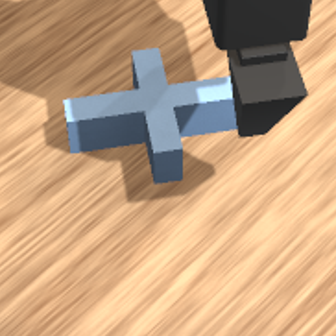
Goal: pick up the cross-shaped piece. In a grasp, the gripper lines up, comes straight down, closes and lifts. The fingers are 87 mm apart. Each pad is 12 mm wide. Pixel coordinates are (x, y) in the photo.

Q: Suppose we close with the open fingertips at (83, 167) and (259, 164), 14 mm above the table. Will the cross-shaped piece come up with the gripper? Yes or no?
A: Yes
